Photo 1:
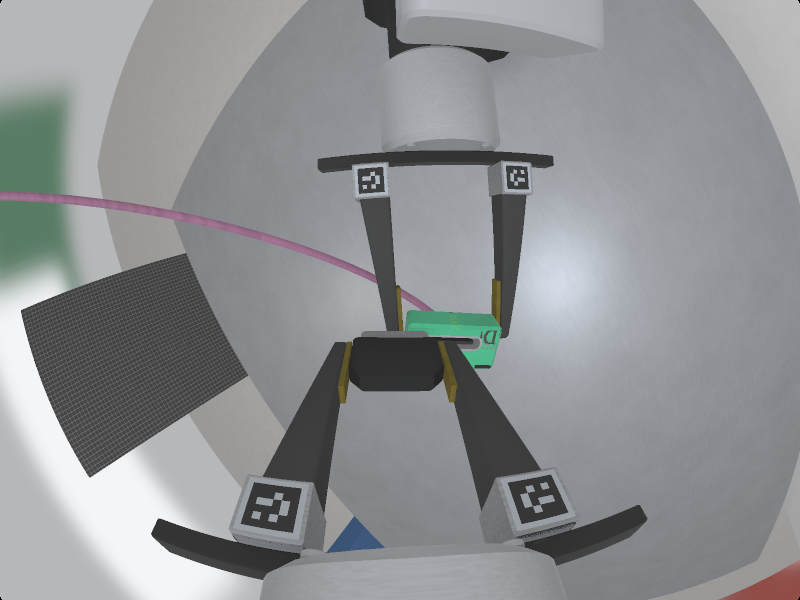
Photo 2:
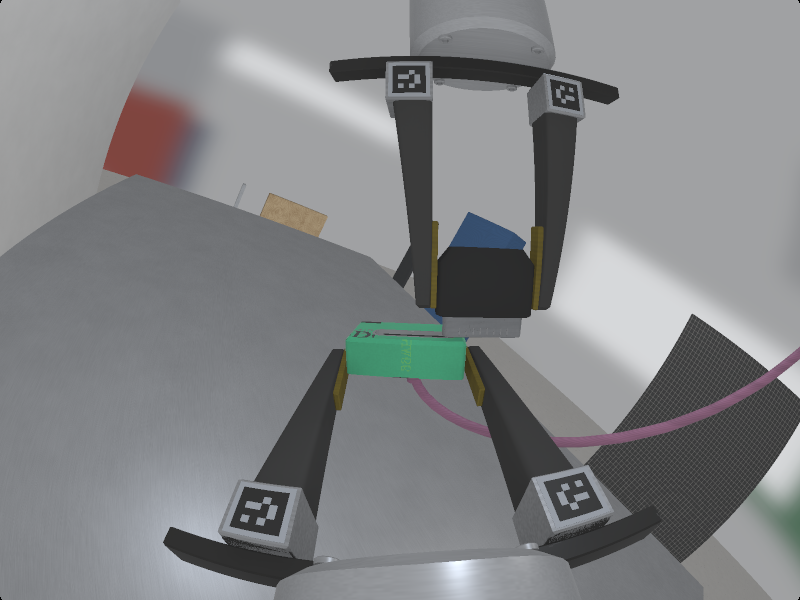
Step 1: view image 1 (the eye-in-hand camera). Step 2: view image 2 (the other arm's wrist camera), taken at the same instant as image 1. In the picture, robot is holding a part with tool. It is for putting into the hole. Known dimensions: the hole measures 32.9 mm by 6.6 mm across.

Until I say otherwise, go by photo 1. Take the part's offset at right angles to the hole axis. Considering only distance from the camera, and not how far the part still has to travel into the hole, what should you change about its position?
Move it farther from the camera

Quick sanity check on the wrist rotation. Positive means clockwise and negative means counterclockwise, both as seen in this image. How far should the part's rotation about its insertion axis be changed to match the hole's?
3°

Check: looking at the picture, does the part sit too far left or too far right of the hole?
Too far left

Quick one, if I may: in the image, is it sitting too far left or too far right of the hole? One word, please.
left
